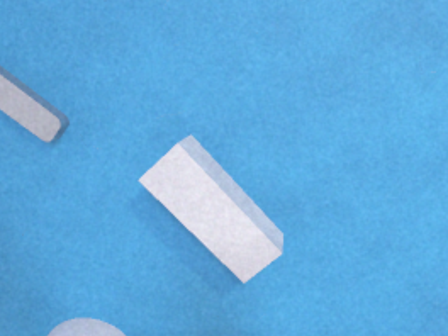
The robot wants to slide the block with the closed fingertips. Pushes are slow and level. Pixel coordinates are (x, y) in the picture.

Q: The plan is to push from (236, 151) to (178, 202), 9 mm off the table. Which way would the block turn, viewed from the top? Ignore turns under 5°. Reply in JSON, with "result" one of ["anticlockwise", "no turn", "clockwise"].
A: {"result": "anticlockwise"}
